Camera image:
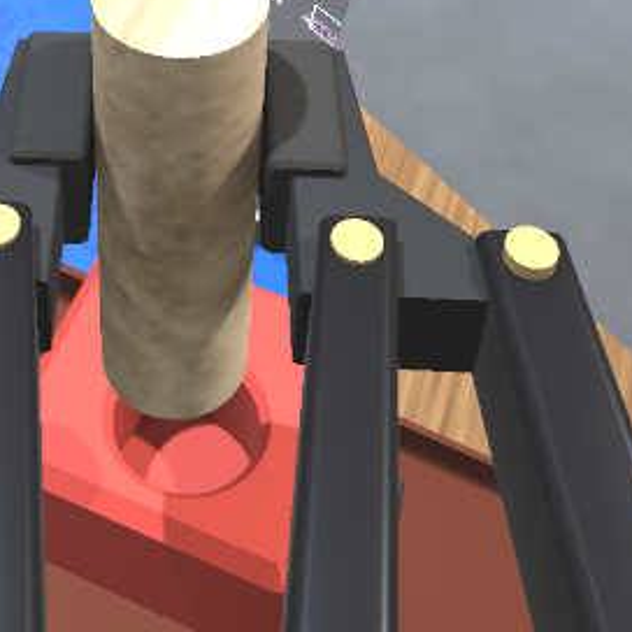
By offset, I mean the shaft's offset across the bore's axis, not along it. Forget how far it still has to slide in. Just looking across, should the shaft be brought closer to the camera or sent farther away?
farther away
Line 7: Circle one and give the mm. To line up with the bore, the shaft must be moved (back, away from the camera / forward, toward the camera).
Back, away from the camera, 6 mm
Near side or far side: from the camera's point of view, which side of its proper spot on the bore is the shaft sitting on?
Near side
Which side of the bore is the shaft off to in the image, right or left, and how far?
Left, 2 mm
